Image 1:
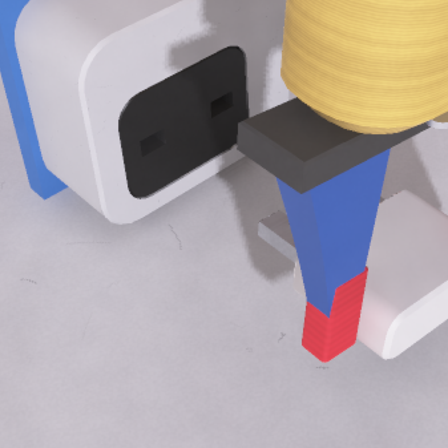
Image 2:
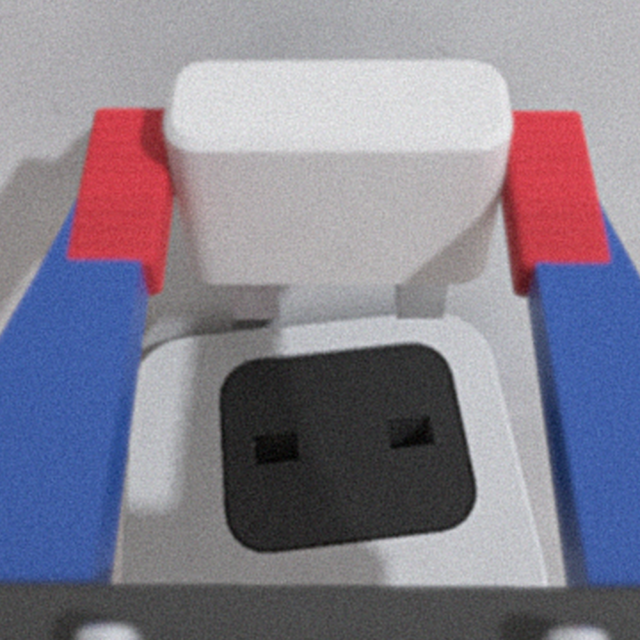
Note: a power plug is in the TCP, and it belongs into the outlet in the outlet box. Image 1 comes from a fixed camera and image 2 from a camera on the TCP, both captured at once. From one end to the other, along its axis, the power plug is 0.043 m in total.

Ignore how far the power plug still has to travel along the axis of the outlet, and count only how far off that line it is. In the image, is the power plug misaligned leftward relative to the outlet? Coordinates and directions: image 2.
Yes
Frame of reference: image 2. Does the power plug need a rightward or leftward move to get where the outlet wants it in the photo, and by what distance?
Rightward, 1.2 mm
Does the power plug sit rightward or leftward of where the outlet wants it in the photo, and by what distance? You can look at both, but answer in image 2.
Leftward, 1.2 mm
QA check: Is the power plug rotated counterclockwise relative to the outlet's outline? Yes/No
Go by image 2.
No
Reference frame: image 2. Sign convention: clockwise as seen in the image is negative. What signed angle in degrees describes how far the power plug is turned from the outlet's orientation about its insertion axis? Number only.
-7
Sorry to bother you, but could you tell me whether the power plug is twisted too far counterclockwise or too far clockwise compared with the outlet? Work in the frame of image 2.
Clockwise
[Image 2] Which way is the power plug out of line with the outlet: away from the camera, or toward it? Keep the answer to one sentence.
It is out of line away from the camera.
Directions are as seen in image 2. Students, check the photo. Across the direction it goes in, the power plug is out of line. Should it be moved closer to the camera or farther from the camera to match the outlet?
Closer
